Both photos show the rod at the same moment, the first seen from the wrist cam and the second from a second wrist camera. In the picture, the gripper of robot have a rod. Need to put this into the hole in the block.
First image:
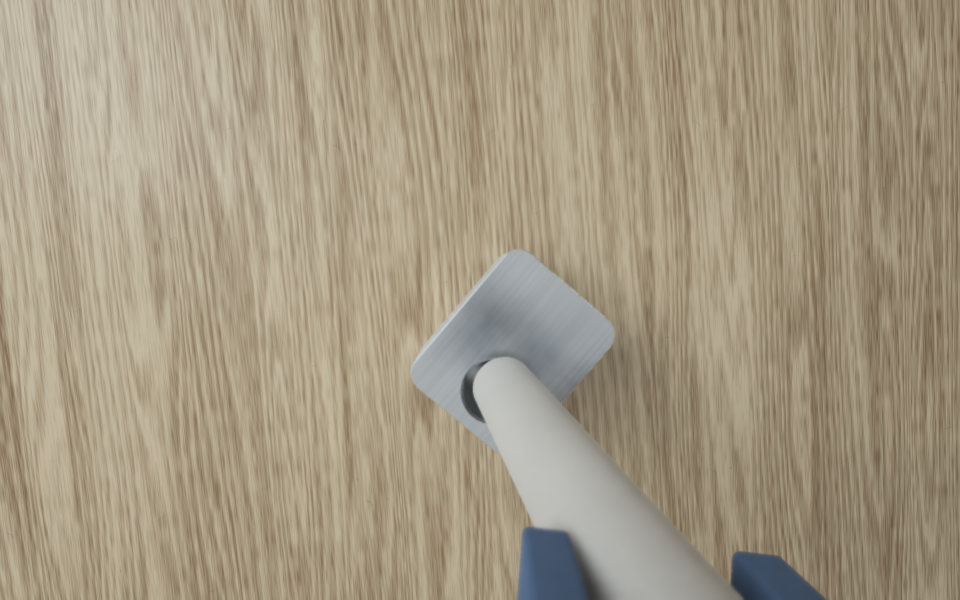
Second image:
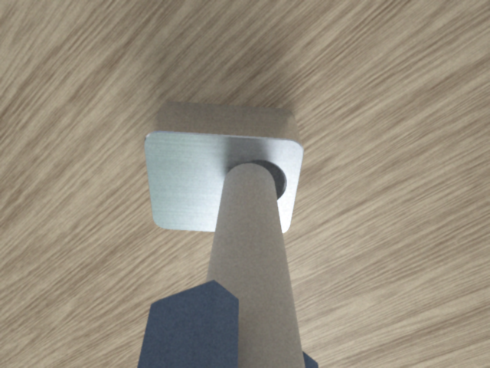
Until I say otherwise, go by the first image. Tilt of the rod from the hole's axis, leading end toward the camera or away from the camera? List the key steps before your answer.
Leading end at [502, 386]
50 mm back along its center line: [545, 449]
If it were straight, that would be at [518, 432]
The difference has a component of 25.5 px away from the camera
At about 3.11 px/mm, that's 25.5 / 3.11 = 8.2 mm
Its back end leans asin(8.2 / 50) = 9° that way, so its leading end points toward the camera
So: Toward

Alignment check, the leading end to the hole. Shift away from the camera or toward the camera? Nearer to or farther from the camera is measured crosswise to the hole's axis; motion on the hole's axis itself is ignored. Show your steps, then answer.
The first image: leading end at [502, 386], hole at [494, 391]
The second image: leading end at [248, 187], hole at [258, 184]
Let g be the gap along the axis, d the offset away from the first image's camera, and s the offset to the right in the first image
s ≈ 4.2 mm
In the first image it looks -1.2 mm out along the axis: 0.3 g + 0.95 d - 0.04 s = -1.2
In the second image it looks 1.5 mm out along the axis: 0.59 g - 0.62 d - 0.53 s = 1.5
Solving: g = 3.9 mm, d = -2.3 mm
So: Away

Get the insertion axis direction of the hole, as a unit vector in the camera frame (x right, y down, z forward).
[-0.03, -0.05, 1.00]

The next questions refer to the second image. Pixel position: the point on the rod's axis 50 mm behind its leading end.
[248, 241]

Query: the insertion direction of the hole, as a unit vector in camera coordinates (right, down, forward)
[0.00, -0.58, 0.81]

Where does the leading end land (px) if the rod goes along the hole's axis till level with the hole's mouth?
[248, 183]

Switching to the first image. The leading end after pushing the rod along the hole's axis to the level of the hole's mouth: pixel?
[502, 383]
